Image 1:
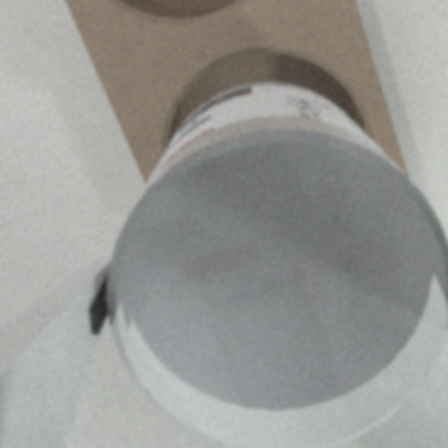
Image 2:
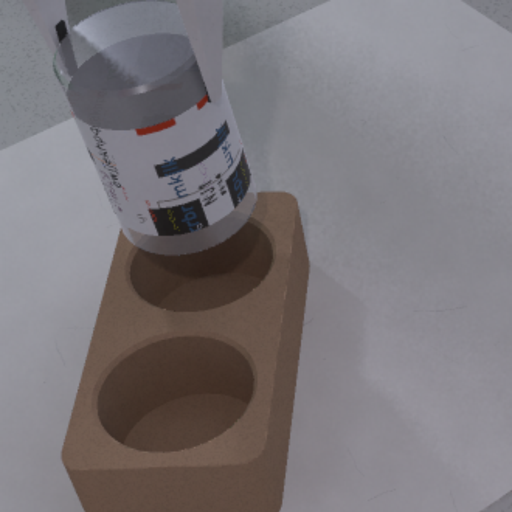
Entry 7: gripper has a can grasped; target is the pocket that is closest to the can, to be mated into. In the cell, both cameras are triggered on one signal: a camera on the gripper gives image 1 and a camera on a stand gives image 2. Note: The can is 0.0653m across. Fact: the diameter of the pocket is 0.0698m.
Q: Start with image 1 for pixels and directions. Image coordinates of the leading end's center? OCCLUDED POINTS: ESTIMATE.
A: [268, 188]
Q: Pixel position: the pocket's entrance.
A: [268, 155]
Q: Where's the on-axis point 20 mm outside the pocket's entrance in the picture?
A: [267, 171]
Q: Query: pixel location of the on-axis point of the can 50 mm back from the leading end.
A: [274, 235]
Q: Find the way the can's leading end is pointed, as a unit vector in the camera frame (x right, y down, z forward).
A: [-0.05, -0.28, 0.96]
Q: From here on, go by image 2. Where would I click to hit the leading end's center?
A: [189, 208]
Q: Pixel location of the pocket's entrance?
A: [200, 258]
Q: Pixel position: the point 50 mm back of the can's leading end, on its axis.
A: [159, 126]
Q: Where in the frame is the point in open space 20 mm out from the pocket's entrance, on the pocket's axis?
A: [192, 227]
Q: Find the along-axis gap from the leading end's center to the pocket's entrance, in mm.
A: 29.9 mm
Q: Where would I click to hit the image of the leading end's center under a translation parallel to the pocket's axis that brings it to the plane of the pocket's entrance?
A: [202, 255]
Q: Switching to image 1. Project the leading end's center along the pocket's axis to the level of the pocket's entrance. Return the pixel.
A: [268, 163]
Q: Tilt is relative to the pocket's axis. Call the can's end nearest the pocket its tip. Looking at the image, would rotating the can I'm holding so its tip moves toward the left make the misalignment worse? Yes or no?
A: Yes
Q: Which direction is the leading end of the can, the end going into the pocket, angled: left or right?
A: left
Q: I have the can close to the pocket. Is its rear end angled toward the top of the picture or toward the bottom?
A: Top
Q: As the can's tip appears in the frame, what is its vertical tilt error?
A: Tip tilted down
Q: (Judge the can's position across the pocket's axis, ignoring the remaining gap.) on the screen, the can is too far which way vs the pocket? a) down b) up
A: a
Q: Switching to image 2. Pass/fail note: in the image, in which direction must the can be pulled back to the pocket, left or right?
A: Left
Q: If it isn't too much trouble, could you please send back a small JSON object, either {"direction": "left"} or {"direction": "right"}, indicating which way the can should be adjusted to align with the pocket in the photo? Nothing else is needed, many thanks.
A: {"direction": "left"}
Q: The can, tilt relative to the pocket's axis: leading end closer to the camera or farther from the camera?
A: farther
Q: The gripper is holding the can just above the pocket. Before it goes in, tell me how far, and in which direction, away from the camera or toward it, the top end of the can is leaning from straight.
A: 1.9 degrees, toward the camera
